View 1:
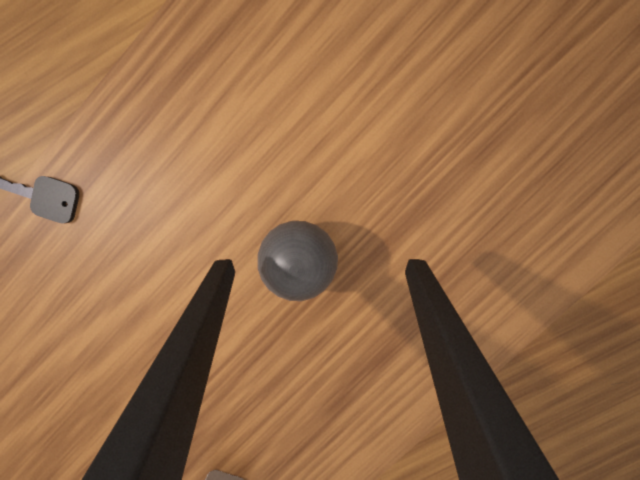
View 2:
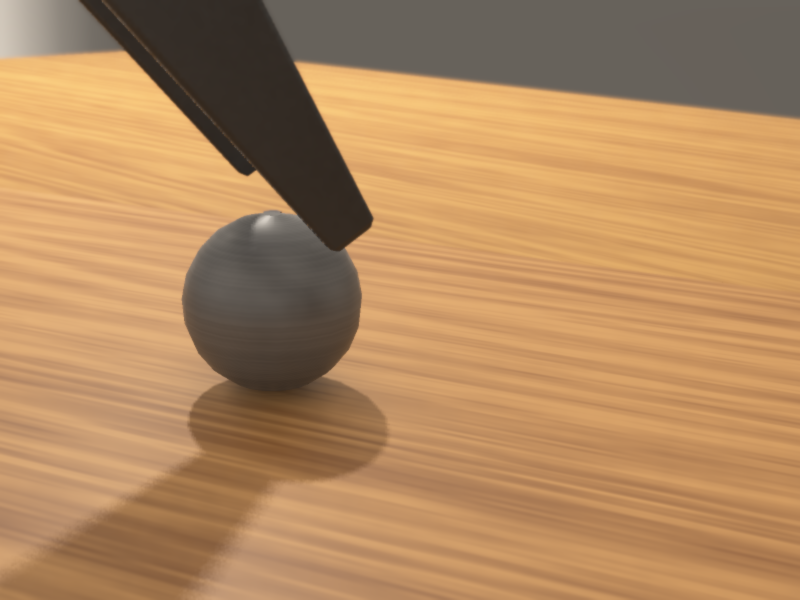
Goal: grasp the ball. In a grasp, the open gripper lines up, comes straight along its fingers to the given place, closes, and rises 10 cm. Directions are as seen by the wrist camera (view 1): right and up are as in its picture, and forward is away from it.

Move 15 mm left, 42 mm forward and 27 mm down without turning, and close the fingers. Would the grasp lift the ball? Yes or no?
No

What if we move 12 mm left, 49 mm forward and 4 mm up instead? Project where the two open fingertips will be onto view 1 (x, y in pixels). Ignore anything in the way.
[239, 252] and [362, 252]

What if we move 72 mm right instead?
[388, 265] and [561, 265]
